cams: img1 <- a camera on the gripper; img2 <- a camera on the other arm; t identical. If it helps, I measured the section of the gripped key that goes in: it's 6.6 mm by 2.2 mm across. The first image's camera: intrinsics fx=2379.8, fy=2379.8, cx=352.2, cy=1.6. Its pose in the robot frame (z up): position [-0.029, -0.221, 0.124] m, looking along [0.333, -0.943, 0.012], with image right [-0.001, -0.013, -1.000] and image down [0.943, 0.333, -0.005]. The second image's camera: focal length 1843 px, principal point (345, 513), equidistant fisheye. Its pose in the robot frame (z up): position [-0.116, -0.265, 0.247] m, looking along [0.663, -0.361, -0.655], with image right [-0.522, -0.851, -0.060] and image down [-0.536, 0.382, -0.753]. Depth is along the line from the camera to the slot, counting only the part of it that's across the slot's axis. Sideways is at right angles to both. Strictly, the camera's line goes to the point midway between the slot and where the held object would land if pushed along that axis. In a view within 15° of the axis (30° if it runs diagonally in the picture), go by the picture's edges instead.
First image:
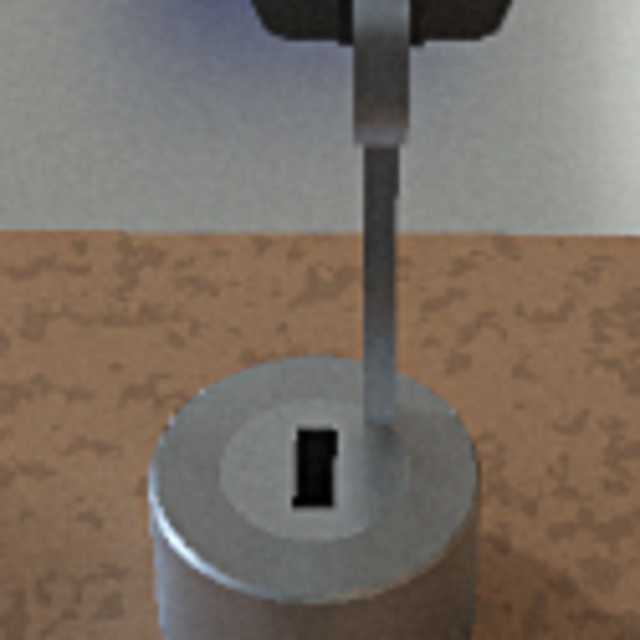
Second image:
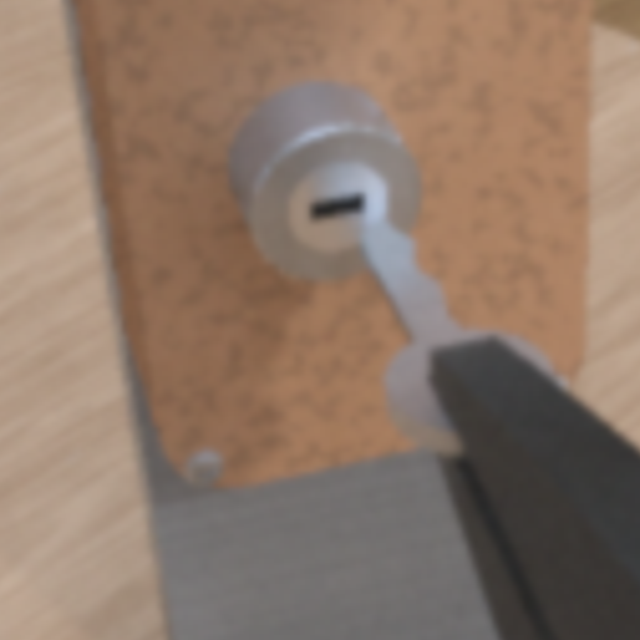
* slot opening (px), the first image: (315, 468)
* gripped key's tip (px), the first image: (379, 413)
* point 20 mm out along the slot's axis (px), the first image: (311, 240)
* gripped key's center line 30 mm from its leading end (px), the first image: (381, 59)
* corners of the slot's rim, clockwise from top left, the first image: (296, 429), (337, 429), (335, 509), (292, 509)
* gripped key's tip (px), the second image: (379, 228)
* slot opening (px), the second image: (338, 206)
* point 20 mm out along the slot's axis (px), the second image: (384, 292)
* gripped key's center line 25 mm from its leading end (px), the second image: (441, 338)
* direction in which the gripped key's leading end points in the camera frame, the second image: [-0.27, -0.62, 0.74]
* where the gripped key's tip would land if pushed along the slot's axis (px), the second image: (378, 228)
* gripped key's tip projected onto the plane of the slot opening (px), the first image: (379, 414)

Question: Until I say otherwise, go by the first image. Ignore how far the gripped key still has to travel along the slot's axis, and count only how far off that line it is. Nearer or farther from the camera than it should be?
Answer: farther

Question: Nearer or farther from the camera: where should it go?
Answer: nearer
